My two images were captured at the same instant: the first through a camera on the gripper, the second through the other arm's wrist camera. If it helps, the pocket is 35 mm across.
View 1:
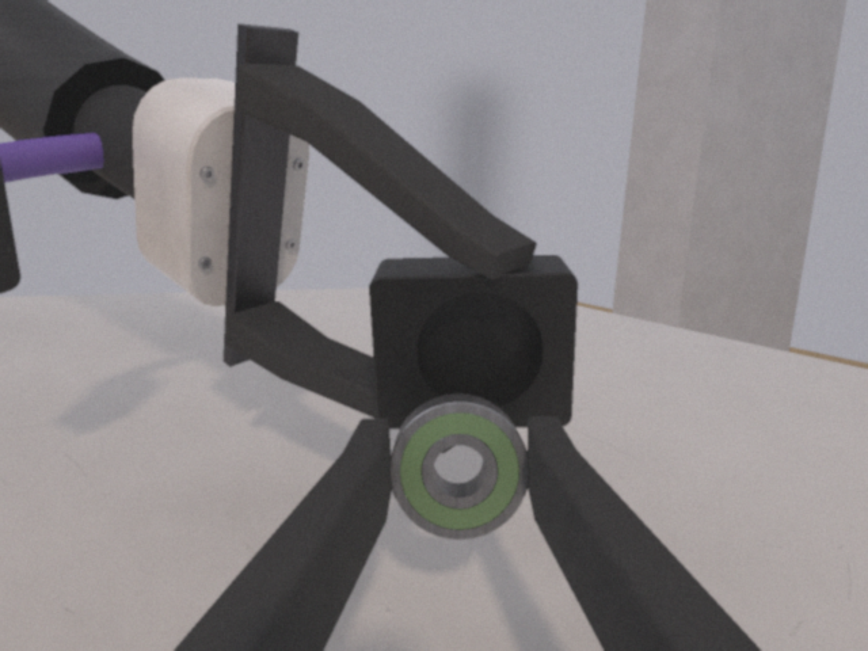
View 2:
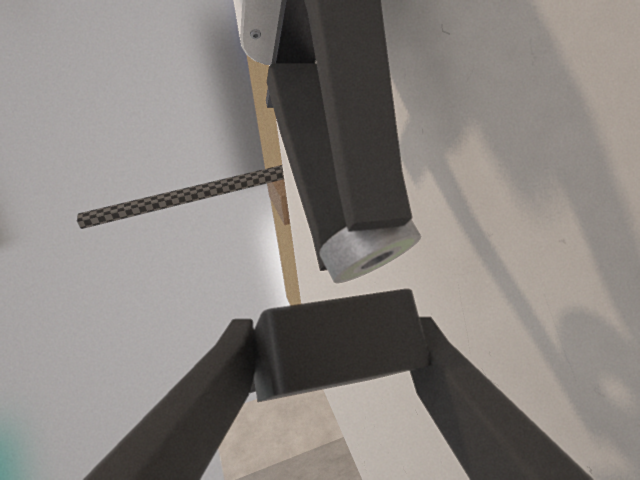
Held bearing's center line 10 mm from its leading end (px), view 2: (364, 235)
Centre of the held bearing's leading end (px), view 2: (377, 260)
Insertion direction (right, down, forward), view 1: [0.03, -0.32, 0.95]
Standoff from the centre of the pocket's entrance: 16.1 mm
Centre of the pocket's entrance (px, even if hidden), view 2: (318, 318)
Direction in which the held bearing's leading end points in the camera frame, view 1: [0.00, -0.07, 1.00]
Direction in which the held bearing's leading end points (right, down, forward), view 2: [0.44, 0.86, -0.27]
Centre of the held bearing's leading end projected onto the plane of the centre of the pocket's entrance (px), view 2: (388, 304)
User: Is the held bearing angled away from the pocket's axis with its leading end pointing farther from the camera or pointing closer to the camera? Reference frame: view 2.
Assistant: Farther
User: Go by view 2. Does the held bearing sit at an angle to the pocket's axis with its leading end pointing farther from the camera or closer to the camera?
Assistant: Farther
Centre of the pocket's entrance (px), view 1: (479, 353)
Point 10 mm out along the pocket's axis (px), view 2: (312, 290)
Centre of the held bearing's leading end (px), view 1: (458, 458)
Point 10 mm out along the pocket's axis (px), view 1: (481, 367)
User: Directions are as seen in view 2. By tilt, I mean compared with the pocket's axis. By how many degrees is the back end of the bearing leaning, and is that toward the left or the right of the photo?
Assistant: 15°, toward the left.
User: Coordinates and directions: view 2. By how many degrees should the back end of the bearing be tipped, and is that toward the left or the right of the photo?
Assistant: 15°, toward the right.
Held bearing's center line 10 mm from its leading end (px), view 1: (459, 470)
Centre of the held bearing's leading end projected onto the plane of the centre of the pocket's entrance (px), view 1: (457, 429)
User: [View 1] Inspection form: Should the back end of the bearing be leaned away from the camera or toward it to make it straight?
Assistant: The back end should be leaned 15° away from the camera.
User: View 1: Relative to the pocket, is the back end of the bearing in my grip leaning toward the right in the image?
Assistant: Yes
